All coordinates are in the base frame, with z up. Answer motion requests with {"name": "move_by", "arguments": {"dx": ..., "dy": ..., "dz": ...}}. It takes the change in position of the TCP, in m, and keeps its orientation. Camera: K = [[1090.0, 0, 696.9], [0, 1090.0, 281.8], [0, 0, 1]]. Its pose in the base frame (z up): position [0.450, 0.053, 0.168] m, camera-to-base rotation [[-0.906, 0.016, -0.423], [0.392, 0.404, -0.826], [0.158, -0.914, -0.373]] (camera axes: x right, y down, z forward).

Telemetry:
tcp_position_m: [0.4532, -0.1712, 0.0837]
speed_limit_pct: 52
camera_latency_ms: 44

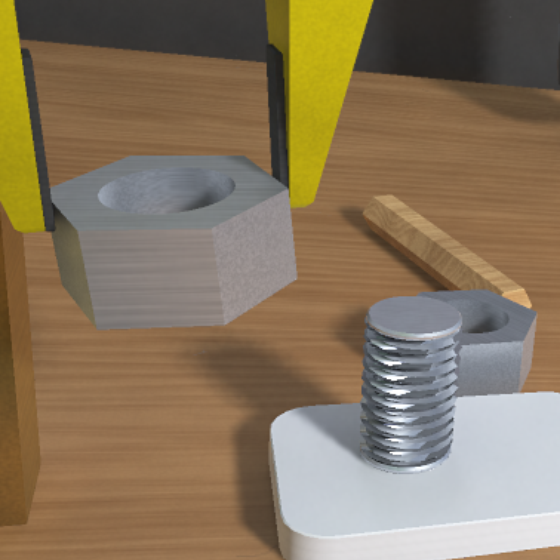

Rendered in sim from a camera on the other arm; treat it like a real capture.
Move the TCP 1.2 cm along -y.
{"name": "move_by", "arguments": {"dx": 0.0000, "dy": -0.0120, "dz": 0.0000}}

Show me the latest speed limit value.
52%

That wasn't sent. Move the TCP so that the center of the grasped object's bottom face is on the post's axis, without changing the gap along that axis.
{"name": "move_by", "arguments": {"dx": -0.0516, "dy": -0.0216, "dz": 0.0000}}
